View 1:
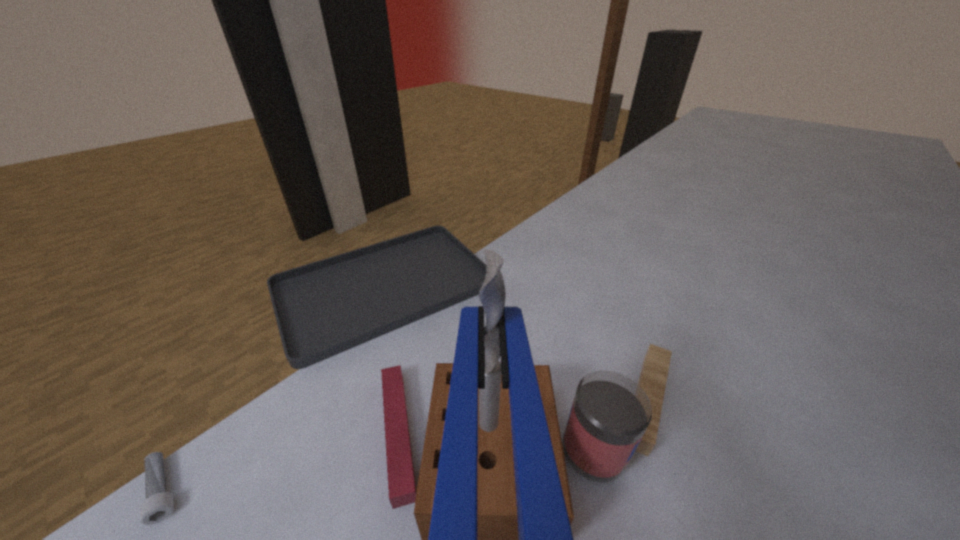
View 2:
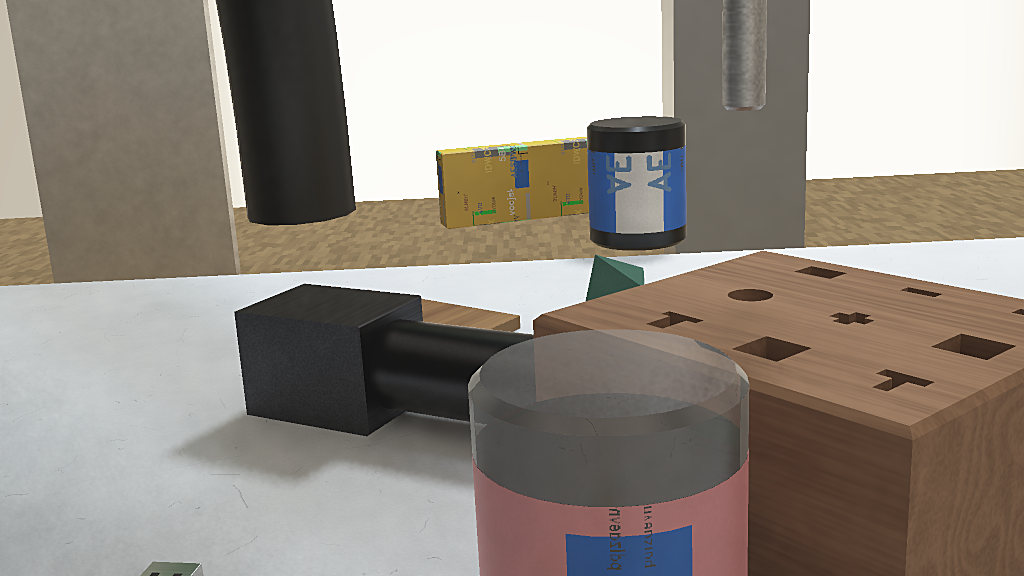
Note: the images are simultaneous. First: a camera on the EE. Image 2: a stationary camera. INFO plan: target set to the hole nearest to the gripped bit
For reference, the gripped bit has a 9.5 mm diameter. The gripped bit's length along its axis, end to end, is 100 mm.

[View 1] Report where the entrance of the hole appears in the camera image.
(487, 459)
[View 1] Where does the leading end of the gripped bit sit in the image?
(488, 423)
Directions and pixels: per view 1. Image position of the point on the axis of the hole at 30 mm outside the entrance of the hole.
(488, 432)
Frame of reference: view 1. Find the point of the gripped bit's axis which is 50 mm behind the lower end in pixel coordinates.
(490, 357)
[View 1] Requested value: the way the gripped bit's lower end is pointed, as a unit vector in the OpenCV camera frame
[0.00, 0.80, 0.60]
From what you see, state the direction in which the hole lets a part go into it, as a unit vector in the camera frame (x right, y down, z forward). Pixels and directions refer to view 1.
[0.00, 0.80, 0.60]
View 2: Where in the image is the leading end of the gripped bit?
(743, 108)
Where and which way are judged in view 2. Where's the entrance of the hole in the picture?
(750, 295)
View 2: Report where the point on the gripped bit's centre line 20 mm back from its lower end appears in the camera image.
(744, 17)
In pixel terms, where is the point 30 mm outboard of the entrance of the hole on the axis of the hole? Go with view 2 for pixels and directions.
(751, 168)
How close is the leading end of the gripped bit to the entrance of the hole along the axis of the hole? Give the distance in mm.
43.3 mm
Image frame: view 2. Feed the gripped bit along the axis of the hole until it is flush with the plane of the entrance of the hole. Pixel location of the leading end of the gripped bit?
(742, 293)
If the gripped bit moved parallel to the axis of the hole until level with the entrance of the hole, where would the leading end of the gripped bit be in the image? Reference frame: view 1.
(487, 464)
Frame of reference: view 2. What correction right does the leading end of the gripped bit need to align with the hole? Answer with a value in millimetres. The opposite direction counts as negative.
+1.9
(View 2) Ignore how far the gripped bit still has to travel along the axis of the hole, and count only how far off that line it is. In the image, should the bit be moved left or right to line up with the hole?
Right
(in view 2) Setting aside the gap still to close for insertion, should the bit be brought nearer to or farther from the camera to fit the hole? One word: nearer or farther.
nearer
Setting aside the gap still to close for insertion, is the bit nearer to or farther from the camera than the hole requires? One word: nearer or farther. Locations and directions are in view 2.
farther
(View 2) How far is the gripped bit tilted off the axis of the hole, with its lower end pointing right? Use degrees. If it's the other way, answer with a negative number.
0
